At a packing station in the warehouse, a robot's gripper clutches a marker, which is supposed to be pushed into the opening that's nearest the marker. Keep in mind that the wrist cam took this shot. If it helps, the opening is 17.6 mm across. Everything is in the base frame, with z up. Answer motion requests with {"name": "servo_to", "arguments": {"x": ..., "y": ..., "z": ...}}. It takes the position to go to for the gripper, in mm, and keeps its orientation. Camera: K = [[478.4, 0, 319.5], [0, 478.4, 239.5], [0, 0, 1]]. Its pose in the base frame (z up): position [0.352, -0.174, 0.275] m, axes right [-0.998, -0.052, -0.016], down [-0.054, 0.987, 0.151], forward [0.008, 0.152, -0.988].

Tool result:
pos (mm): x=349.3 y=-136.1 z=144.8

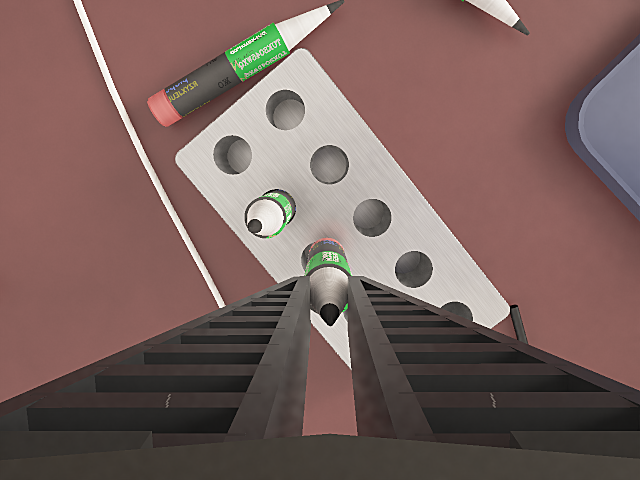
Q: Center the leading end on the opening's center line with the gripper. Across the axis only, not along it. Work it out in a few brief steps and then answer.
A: Now at x=349.3 y=-136.1 z=144.8
Move by x=3.0 y=4.4 z=0.0
x: 349.3 + 3.0 = 352.3
y: -136.1 + 4.4 = -131.7
z: 144.8 + 0.0 = 144.8
=> {"name": "servo_to", "arguments": {"x": 352.3, "y": -131.7, "z": 144.8}}
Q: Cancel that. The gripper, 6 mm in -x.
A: {"name": "servo_to", "arguments": {"x": 343.3, "y": -136.1, "z": 144.8}}
